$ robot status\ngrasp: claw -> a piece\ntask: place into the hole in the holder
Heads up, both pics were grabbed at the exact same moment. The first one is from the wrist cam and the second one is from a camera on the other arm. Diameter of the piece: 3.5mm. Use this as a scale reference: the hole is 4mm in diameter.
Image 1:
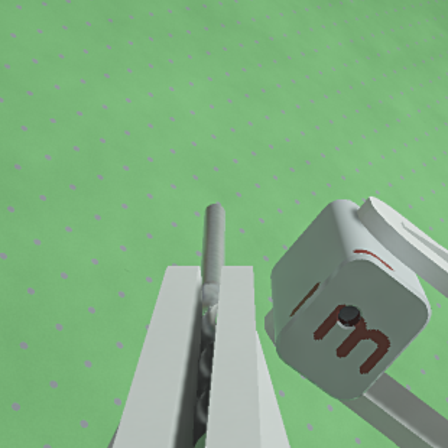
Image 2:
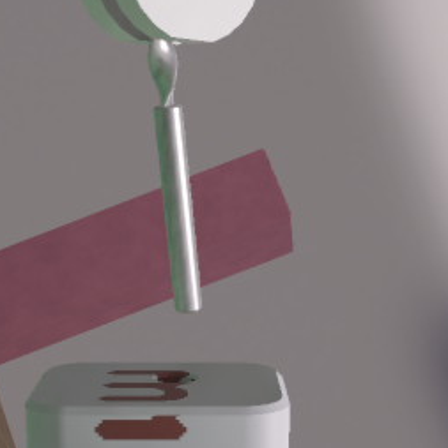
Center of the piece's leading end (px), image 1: (214, 212)
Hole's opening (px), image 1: (349, 317)
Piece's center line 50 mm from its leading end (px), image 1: (207, 399)
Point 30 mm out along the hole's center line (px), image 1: (372, 406)
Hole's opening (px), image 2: (175, 377)
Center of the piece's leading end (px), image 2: (188, 310)
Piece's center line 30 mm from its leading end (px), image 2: (163, 69)
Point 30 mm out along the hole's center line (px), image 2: (173, 73)
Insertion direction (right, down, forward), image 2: [0.00, 0.97, 0.22]
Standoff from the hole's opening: 1.5 mm
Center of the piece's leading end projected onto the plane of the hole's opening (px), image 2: (188, 321)
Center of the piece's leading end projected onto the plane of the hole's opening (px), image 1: (215, 209)
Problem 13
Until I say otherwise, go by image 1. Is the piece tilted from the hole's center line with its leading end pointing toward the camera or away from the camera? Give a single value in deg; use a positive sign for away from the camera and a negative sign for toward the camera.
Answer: -8
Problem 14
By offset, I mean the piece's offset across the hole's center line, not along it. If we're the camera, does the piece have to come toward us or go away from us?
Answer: away from us
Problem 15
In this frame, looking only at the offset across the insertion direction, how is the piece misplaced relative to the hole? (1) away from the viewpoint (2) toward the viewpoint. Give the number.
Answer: 2
